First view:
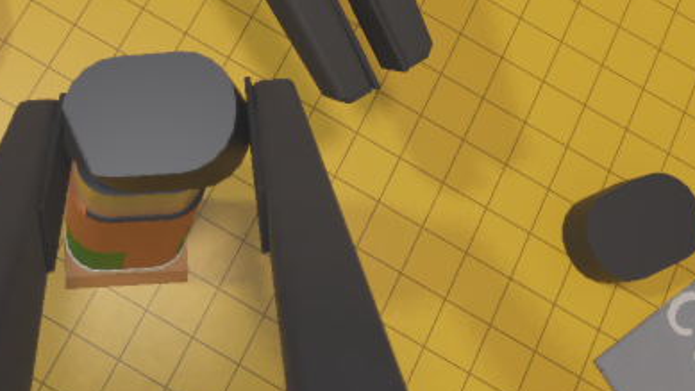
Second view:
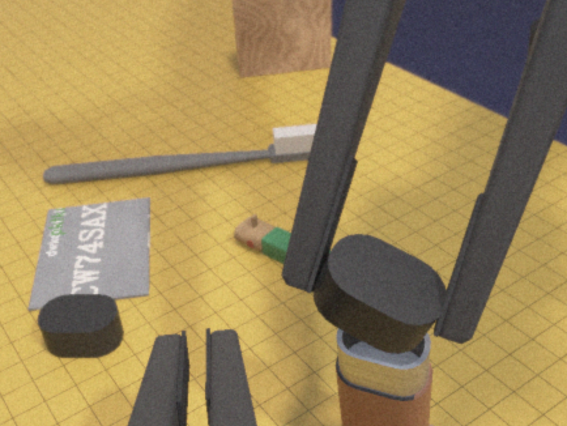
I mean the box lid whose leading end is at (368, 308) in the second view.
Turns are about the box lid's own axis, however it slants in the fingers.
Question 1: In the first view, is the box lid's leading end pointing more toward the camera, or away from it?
Away
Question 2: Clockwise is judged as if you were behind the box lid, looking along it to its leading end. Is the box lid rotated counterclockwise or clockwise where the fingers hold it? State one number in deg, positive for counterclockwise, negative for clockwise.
-4
